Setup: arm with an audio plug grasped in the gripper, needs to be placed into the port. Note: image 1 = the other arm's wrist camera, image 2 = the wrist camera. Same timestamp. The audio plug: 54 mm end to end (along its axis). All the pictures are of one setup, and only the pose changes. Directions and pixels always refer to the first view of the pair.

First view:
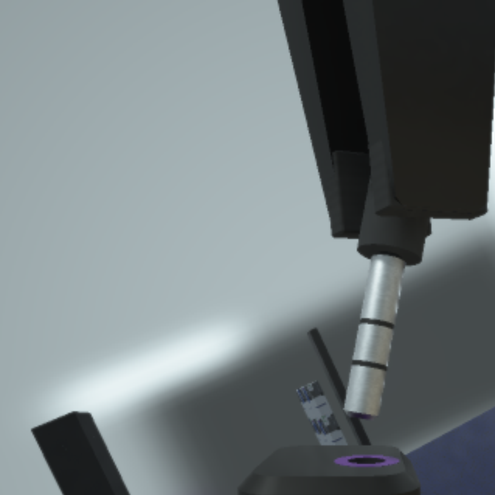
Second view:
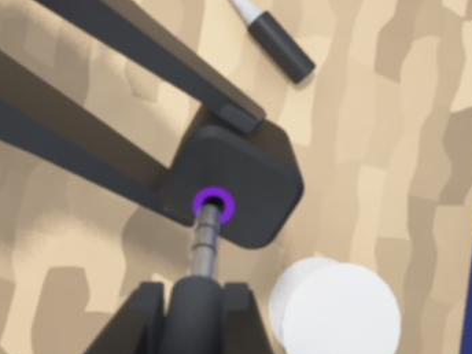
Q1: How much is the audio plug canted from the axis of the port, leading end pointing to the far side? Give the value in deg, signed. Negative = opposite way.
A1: -4

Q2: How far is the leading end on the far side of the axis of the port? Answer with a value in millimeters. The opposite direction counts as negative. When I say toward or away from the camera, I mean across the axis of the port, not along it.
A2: -1.5

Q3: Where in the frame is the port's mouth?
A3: [366, 460]

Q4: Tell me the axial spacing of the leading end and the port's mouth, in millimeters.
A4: 7.9 mm

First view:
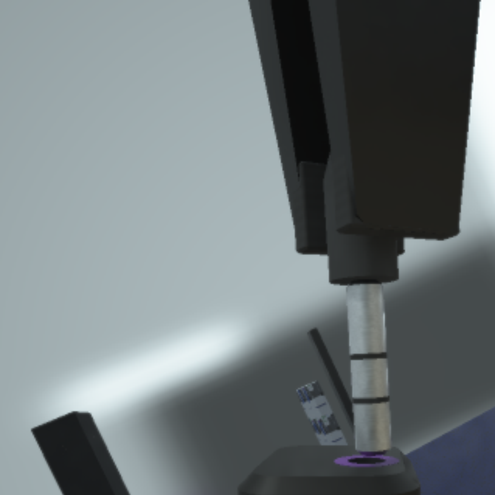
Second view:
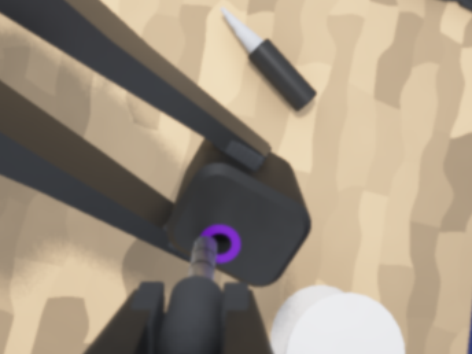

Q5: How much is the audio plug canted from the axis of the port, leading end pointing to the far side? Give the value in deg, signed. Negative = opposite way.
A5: 2

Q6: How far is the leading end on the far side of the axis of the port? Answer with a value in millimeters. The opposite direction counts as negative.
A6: -3.7

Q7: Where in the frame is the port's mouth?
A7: [366, 460]

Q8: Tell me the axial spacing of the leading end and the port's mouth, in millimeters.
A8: 1.9 mm

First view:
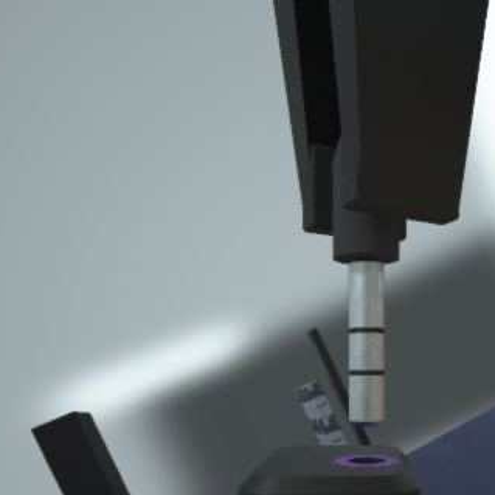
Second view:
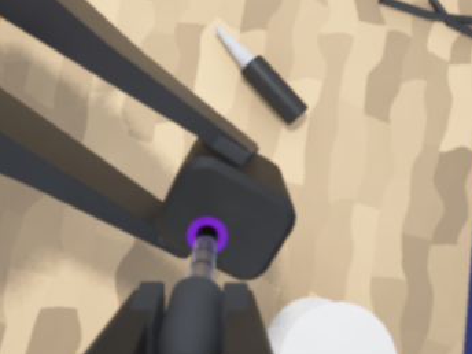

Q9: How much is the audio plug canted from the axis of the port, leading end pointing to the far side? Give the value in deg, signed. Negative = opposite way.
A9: 0

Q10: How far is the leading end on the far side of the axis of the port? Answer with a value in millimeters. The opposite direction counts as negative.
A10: 0.0

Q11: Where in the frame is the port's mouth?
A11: [366, 460]

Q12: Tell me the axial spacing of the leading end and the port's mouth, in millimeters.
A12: 6.5 mm

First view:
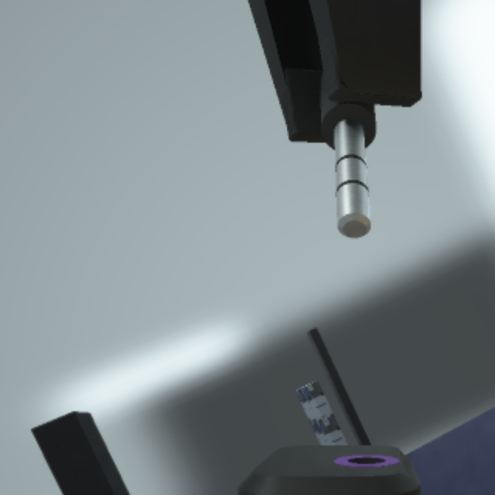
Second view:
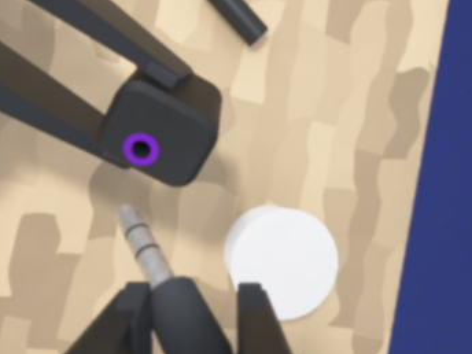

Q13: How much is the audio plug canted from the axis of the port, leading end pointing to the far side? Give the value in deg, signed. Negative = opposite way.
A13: -32

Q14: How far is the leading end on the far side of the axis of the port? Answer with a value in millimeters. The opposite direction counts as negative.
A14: 3.5

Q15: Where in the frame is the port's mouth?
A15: [366, 460]

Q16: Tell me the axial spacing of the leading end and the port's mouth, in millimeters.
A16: 42.7 mm

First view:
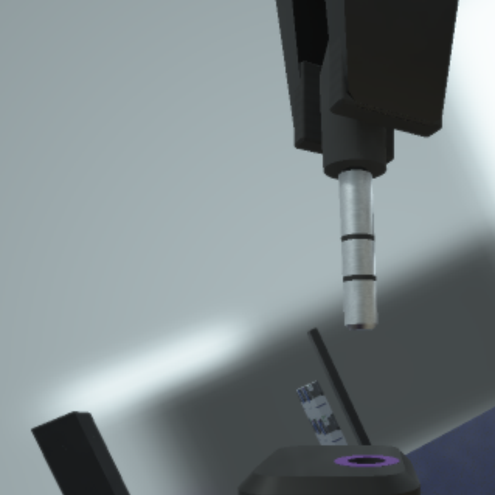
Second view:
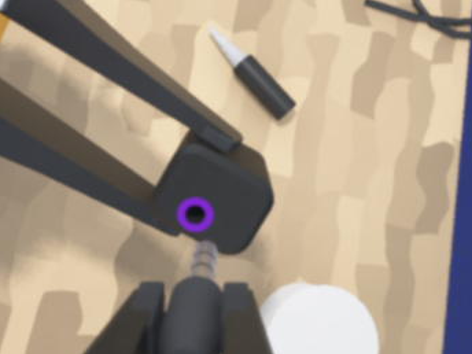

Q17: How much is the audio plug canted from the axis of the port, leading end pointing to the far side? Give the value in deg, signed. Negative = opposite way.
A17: 1

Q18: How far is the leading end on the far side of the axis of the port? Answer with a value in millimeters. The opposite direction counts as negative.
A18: 5.3

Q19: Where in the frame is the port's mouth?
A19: [366, 460]

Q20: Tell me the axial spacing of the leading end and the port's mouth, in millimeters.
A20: 24.1 mm
